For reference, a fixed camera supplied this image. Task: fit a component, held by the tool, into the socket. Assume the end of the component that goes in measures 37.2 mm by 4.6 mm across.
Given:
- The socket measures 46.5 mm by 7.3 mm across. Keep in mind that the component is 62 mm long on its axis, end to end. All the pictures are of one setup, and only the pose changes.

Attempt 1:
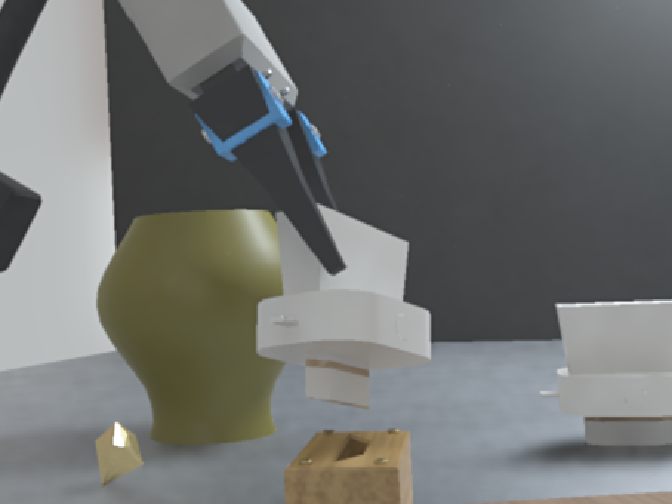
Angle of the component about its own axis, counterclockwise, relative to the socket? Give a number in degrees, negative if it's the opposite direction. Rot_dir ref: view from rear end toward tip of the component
-29
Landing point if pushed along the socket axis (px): (345, 439)
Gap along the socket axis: 12.2 mm

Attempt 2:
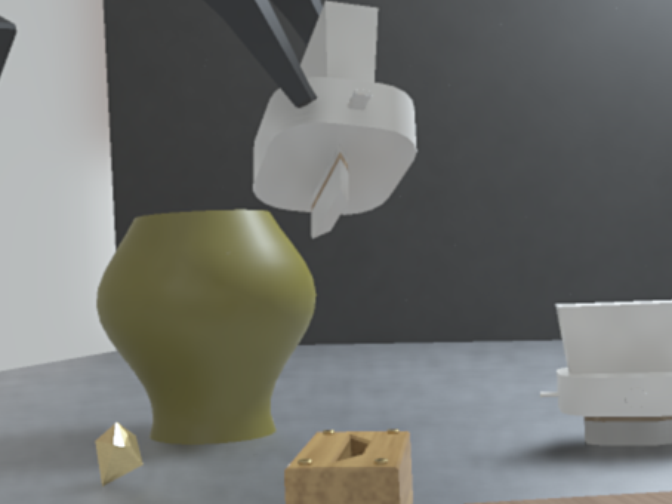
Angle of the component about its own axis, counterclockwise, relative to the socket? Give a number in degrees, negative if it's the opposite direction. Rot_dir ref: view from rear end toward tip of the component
23
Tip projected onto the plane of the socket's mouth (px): (343, 447)
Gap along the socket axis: 75.3 mm

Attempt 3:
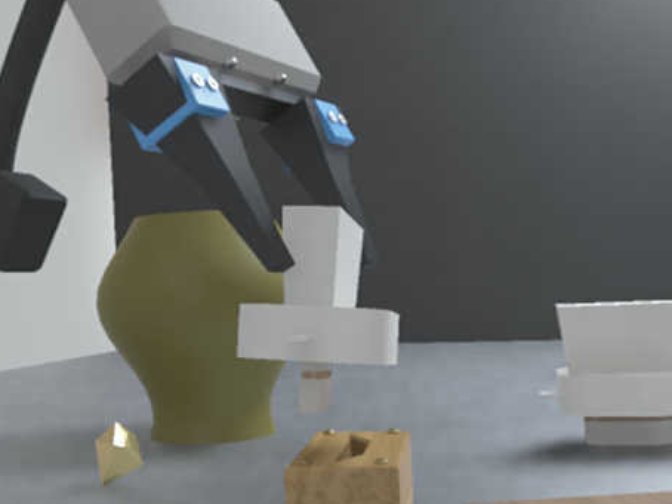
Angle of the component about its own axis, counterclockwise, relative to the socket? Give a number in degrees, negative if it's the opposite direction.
-2
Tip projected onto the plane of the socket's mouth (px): (318, 449)
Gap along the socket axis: 12.7 mm
